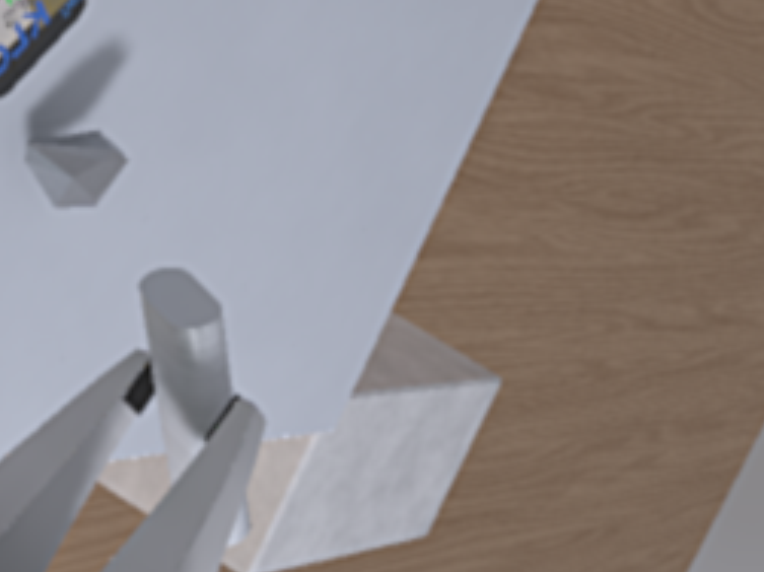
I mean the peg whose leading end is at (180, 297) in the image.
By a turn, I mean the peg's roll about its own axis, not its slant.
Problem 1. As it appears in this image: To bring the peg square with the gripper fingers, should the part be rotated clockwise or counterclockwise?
counterclockwise
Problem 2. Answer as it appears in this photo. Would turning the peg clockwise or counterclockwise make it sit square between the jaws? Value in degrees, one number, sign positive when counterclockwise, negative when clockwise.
18
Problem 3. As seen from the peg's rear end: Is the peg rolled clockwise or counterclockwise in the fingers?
counterclockwise
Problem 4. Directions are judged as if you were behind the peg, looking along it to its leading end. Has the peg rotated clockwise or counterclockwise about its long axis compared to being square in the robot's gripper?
counterclockwise
